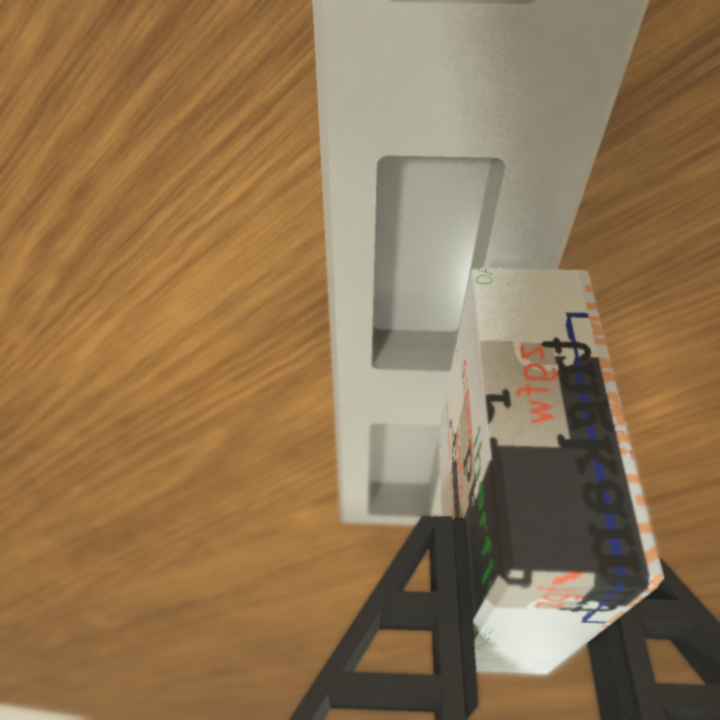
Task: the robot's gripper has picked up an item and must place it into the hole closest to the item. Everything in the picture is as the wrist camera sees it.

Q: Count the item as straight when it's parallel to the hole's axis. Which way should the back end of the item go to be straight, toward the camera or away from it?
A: Toward the camera, by 2°.
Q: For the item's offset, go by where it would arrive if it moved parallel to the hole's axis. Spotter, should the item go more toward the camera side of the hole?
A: Yes
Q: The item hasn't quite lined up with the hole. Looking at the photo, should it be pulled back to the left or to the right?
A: It should be pulled back to the left.
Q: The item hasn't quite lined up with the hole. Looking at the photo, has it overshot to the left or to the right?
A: It has overshot to the right.
